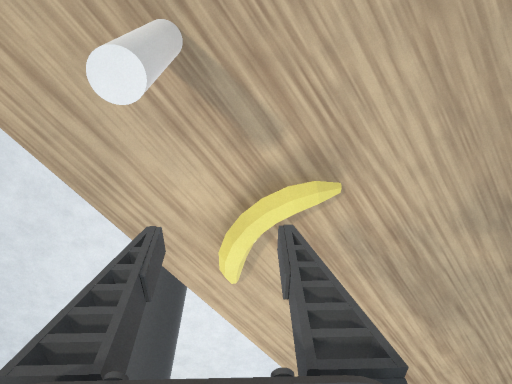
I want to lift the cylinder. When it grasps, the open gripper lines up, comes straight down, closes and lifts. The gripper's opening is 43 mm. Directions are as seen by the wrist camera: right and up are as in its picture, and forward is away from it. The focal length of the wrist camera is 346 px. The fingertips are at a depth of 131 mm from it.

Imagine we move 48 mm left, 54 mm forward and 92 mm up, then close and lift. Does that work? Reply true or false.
true

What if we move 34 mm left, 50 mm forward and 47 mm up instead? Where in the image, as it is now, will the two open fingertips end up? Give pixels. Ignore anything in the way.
(124, 135) and (207, 135)

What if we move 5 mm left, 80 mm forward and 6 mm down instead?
(190, 231) and (261, 230)

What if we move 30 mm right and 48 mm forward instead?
(246, 226) and (329, 225)

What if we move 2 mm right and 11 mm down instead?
(169, 267) and (283, 265)

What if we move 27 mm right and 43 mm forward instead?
(240, 227) and (325, 226)

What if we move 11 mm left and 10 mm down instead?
(134, 266) and (248, 264)

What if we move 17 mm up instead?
(164, 194) and (277, 193)
